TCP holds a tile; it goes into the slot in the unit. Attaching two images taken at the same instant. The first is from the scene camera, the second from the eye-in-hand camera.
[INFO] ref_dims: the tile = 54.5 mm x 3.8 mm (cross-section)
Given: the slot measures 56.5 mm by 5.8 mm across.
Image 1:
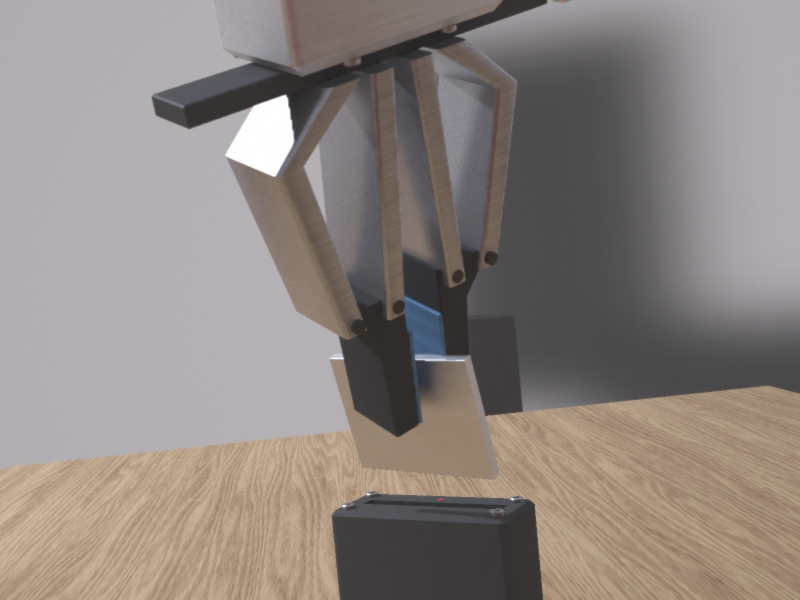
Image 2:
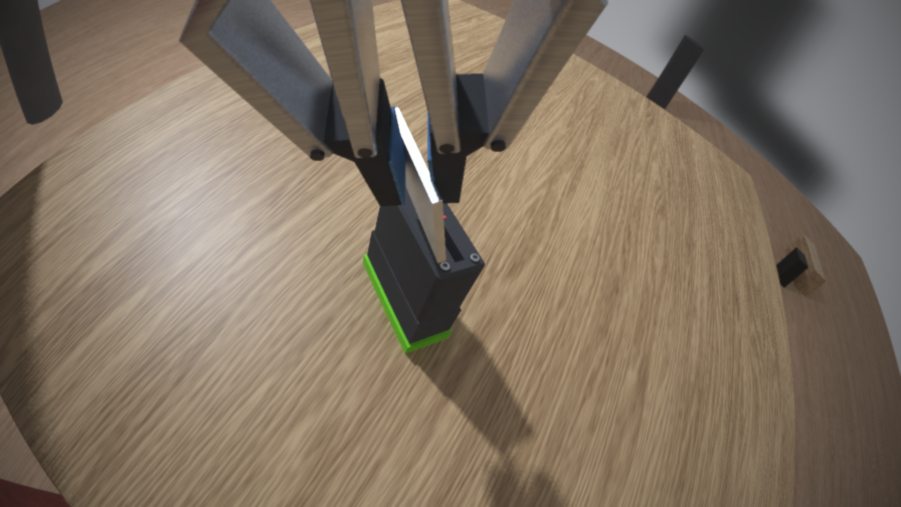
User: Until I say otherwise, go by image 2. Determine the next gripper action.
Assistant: Swing the tile's back end 15° right and 13° away from the camera, pivoting on its bottom. Twist it 6° counterclockwise, as seen from its back end. Shift the tile 7.0 mm right and 15.8 mm away from the camera. Then slide it straight in.
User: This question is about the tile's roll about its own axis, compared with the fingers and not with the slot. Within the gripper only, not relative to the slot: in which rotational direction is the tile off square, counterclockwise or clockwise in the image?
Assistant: Counterclockwise
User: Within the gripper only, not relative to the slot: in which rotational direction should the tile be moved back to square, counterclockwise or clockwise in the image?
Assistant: Clockwise
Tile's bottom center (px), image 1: (428, 470)
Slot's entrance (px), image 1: (433, 504)
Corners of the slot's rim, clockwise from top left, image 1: (363, 503), (371, 499), (508, 505), (502, 509)
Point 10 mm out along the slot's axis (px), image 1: (431, 477)
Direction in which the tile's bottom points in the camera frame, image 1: [0.25, 0.91, 0.33]
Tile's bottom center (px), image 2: (421, 214)
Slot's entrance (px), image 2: (435, 219)
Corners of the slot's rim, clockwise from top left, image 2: (408, 183), (417, 182), (464, 259), (455, 262)
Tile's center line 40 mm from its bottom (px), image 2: (414, 156)
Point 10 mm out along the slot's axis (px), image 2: (439, 206)
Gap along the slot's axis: 16.1 mm
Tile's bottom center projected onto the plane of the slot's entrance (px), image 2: (414, 235)
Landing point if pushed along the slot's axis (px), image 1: (432, 516)
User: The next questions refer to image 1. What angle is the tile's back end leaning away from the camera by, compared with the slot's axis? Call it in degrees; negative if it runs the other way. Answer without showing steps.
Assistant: -17
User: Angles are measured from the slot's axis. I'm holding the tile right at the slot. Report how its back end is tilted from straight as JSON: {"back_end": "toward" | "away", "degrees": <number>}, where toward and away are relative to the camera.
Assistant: {"back_end": "toward", "degrees": 17}
